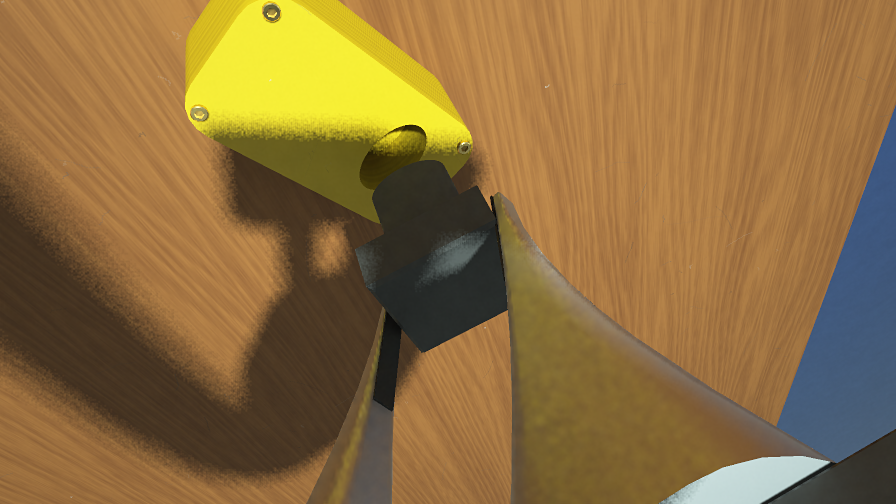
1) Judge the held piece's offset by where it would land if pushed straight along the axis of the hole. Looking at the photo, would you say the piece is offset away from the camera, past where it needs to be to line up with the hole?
Yes
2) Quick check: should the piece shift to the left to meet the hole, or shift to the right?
It should shift to the left.
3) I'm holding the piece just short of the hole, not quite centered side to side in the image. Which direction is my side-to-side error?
Rightward.
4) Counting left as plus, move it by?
1 mm
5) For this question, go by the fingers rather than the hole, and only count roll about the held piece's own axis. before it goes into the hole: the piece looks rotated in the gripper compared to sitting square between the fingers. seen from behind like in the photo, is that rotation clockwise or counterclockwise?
clockwise
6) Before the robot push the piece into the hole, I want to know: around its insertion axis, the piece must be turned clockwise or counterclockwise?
Counterclockwise
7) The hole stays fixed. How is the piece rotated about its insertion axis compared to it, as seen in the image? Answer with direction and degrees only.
clockwise 24 degrees
